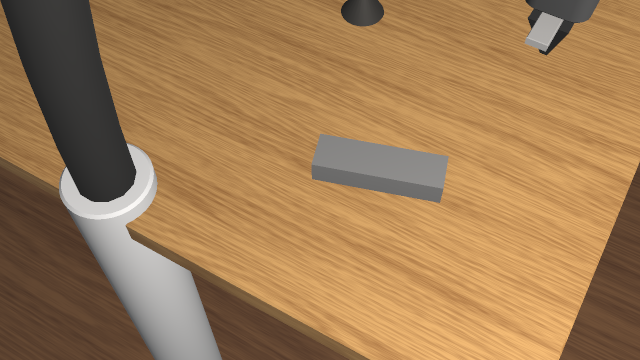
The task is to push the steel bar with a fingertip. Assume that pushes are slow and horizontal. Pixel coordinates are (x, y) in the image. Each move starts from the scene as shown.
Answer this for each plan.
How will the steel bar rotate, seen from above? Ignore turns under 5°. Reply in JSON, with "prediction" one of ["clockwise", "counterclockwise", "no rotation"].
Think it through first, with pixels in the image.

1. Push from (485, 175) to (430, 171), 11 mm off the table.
Center of mass: (379, 167)
Looking along the push, its line passes 1 mm right of the center of mass.
That leaves almost no lever to turn it.
Answer: {"prediction": "no rotation"}

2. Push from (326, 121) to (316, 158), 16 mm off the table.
Center of mass: (379, 167)
Looking along the push, its line passes 62 mm right of the center of mass.
Pushing on the right turns it counterclockwise.
Answer: {"prediction": "counterclockwise"}

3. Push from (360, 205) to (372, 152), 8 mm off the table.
Center of mass: (379, 167)
Looking along the push, its line passes 10 mm left of the center of mass.
Pushing on the left turns it clockwise.
Answer: {"prediction": "clockwise"}

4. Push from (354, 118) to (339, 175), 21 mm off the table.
Center of mass: (379, 167)
Looking along the push, its line passes 35 mm right of the center of mass.
Pushing on the right turns it counterclockwise.
Answer: {"prediction": "counterclockwise"}

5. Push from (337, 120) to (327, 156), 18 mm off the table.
Center of mass: (379, 167)
Looking along the push, its line passes 51 mm right of the center of mass.
Pushing on the right turns it counterclockwise.
Answer: {"prediction": "counterclockwise"}

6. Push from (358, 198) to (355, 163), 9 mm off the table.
Center of mass: (379, 167)
Looking along the push, its line passes 23 mm left of the center of mass.
Pushing on the left turns it clockwise.
Answer: {"prediction": "clockwise"}
